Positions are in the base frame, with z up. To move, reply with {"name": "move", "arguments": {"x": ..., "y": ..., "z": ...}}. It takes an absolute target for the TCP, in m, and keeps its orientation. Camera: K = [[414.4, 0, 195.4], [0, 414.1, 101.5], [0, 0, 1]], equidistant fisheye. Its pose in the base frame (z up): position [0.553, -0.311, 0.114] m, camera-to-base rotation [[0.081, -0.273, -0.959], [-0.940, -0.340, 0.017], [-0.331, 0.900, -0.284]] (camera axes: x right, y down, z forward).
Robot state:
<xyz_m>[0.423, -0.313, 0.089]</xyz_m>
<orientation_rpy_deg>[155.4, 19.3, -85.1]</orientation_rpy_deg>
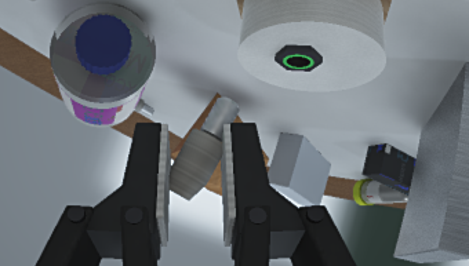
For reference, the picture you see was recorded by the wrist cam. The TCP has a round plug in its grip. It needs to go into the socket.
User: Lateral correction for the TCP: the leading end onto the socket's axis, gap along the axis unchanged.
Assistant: {"name": "move", "arguments": {"x": 0.426, "y": -0.334, "z": 0.085}}
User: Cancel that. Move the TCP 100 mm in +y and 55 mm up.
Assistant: {"name": "move", "arguments": {"x": 0.423, "y": -0.213, "z": 0.144}}
